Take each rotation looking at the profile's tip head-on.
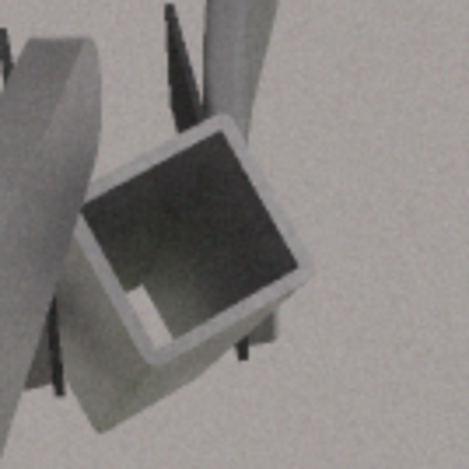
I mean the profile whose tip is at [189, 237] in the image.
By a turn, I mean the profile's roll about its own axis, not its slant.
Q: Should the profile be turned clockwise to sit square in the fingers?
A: Yes
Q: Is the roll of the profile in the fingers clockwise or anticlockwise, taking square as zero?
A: Anticlockwise
